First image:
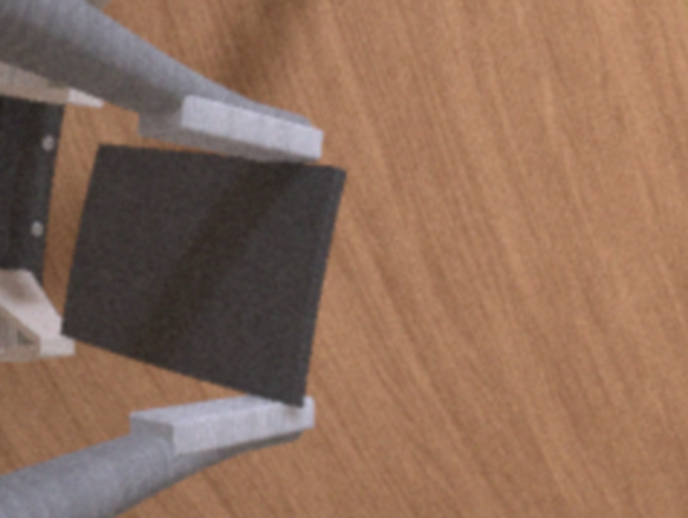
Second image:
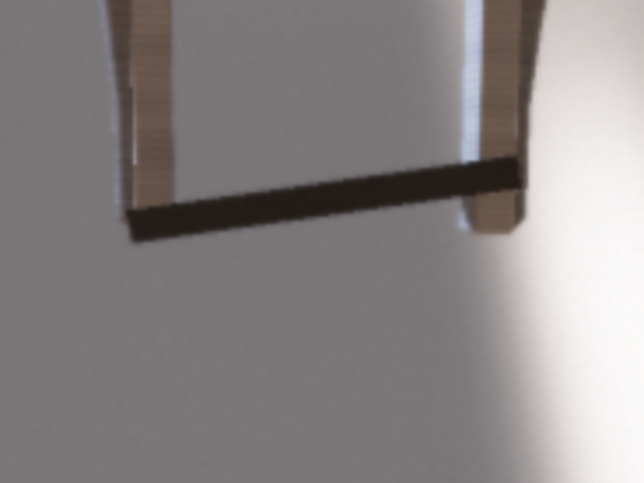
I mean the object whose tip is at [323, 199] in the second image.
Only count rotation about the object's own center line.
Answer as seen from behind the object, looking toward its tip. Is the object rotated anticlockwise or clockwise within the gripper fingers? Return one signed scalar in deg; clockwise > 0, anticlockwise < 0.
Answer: 8

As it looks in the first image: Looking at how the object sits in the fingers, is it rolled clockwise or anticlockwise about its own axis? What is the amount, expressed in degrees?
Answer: Clockwise, 8 degrees
